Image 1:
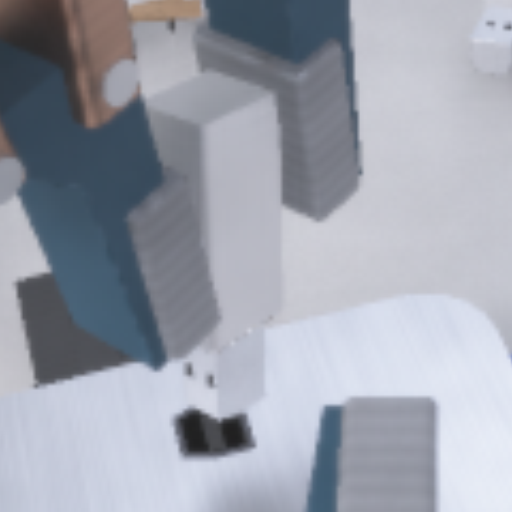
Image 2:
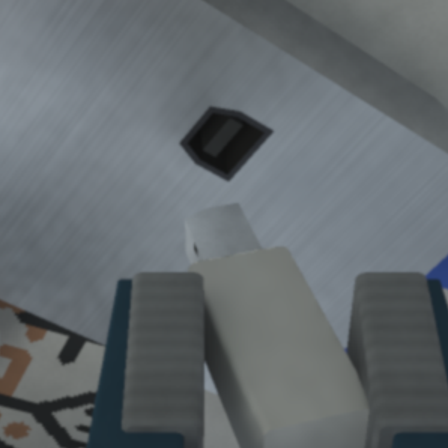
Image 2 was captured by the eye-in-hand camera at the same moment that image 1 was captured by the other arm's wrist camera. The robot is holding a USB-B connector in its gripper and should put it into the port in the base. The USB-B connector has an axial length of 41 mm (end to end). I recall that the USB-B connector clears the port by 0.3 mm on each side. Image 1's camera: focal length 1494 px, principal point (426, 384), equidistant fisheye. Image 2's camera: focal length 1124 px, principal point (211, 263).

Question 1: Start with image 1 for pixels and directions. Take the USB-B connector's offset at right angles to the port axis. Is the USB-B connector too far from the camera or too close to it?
Too close to the camera, by 6 mm.

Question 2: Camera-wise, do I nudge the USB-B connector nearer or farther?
farther

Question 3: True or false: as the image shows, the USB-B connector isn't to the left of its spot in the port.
True

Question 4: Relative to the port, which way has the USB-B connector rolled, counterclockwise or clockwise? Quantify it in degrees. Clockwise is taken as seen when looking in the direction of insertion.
36.3° counterclockwise

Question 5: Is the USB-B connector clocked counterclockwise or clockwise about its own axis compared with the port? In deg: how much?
36.3° counterclockwise

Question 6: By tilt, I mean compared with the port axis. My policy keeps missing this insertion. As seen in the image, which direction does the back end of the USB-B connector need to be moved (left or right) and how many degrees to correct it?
Left, 6.8 degrees

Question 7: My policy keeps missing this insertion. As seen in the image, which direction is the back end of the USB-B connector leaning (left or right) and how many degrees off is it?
Right, 6.8 degrees

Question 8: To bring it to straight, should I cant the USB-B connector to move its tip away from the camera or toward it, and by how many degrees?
Tip away from the camera, 10.1°

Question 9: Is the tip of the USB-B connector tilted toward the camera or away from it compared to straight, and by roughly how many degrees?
Toward the camera, 10.1°
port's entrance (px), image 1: (212, 428)
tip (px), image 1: (222, 399)
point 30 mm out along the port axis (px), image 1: (176, 260)
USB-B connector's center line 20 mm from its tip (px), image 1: (215, 260)
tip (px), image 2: (211, 230)
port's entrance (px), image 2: (223, 141)
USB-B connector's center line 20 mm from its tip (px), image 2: (256, 325)
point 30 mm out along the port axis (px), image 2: (243, 288)
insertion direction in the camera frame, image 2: [-0.07, -0.66, 0.75]
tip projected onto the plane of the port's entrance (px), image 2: (205, 177)
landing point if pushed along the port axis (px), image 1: (234, 460)
